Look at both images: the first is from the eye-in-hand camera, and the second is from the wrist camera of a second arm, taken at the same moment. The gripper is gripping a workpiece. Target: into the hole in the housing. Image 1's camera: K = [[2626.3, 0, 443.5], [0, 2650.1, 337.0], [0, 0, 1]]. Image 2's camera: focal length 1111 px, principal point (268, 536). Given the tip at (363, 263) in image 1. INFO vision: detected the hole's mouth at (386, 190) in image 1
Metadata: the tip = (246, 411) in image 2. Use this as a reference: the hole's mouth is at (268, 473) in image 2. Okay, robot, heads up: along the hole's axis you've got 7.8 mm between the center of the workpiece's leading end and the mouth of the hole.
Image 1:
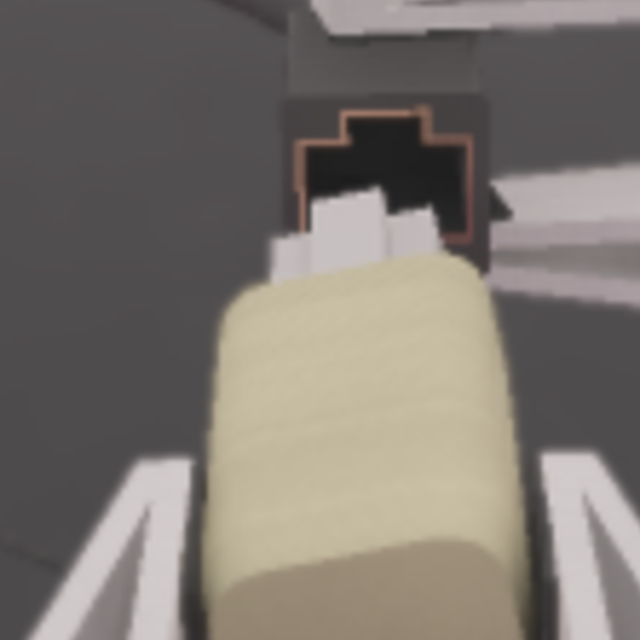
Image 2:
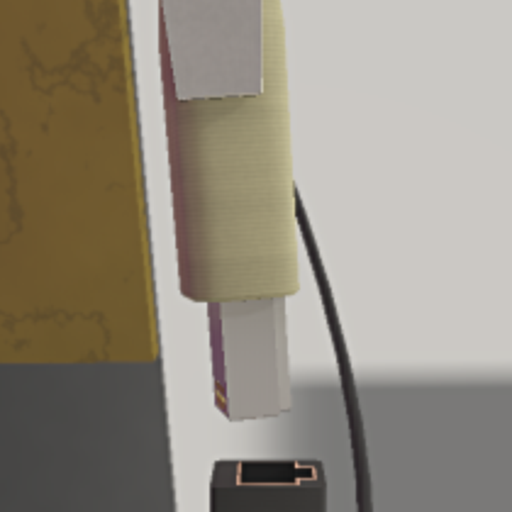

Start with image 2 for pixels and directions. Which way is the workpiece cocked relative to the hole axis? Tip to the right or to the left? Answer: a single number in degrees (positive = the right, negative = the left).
3.8

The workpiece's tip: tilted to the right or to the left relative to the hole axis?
right

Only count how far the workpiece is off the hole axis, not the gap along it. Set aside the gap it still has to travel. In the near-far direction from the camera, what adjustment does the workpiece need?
Move it nearer the camera.

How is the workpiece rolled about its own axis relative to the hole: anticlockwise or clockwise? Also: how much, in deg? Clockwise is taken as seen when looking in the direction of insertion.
11.4° anticlockwise

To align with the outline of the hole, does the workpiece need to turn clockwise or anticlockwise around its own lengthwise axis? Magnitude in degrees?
11.4° clockwise

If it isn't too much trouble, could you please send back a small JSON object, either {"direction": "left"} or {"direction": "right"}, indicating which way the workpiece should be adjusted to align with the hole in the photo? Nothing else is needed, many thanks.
{"direction": "right"}

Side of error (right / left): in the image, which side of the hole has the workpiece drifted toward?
Left
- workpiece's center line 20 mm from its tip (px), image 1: (365, 389)
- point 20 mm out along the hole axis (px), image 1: (391, 286)
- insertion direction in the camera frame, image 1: [-0.04, -0.37, 0.93]
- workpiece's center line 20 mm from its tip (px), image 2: (235, 254)
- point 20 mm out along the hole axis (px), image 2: (268, 319)
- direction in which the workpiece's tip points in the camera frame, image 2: [0.07, 0.96, 0.29]
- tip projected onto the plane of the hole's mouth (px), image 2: (247, 469)
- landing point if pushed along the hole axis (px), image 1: (361, 227)
